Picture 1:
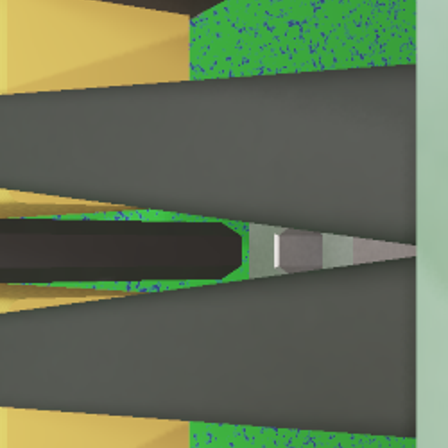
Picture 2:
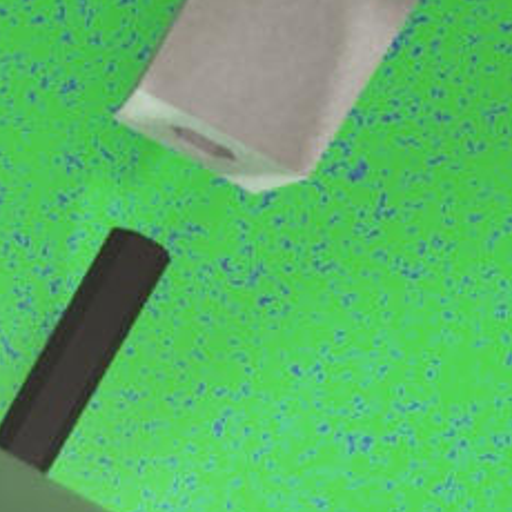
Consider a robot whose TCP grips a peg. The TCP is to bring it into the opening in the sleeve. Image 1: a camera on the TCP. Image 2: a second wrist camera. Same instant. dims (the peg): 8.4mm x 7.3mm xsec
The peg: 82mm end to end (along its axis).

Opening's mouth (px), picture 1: (297, 250)
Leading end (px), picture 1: (223, 250)
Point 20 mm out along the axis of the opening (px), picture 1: (190, 251)
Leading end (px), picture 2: (142, 241)
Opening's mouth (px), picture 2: (201, 145)
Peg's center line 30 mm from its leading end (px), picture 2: (23, 449)
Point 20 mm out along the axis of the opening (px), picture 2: (114, 292)
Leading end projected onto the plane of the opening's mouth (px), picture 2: (198, 146)
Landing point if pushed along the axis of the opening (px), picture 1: (290, 250)
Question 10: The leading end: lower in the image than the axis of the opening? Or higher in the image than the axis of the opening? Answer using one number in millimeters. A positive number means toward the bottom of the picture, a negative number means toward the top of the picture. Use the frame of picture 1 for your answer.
0
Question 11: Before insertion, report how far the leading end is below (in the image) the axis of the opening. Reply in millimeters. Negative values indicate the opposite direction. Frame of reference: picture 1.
0
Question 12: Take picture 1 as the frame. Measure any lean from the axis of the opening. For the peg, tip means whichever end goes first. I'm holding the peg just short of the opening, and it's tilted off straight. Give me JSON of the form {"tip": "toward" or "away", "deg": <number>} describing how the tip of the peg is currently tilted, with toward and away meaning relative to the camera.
{"tip": "away", "deg": 6}
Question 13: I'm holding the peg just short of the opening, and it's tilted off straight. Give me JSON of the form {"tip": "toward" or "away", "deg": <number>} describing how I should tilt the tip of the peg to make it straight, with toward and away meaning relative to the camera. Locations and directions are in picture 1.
{"tip": "toward", "deg": 6}
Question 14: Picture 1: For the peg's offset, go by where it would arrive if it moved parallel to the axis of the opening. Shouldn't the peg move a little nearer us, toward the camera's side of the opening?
Yes
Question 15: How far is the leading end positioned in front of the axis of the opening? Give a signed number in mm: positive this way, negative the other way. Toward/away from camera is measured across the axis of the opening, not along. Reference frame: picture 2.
-1
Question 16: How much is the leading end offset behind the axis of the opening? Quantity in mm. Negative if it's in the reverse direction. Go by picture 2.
+1
